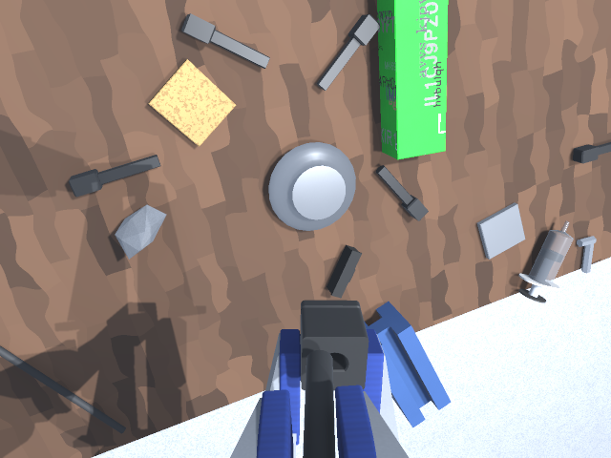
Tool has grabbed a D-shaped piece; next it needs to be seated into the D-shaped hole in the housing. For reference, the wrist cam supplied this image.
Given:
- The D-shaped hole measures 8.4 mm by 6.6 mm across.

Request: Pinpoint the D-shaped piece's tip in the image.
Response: (319, 359)
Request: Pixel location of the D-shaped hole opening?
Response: (334, 364)
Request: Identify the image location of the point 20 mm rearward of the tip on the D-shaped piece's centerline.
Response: (319, 411)
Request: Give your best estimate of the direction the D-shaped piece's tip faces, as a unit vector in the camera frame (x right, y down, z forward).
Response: [0.03, -0.48, 0.87]
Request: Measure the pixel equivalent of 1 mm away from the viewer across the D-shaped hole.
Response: 2.6
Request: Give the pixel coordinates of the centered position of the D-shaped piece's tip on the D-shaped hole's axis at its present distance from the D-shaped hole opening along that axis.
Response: (335, 373)
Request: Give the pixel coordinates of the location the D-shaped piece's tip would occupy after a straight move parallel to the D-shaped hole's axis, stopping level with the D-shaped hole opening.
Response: (318, 350)
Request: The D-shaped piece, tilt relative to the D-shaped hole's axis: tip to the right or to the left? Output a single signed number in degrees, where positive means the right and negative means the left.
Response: 4
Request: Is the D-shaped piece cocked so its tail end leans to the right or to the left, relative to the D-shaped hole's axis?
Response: left
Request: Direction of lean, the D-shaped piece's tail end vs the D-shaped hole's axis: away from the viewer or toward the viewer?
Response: away
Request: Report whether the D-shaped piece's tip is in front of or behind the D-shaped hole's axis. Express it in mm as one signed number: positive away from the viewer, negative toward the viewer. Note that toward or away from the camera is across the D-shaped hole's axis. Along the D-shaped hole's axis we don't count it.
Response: -6.1
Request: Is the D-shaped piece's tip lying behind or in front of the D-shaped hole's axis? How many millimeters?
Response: 6.1 mm in front
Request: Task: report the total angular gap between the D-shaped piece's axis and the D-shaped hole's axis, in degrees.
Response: 7
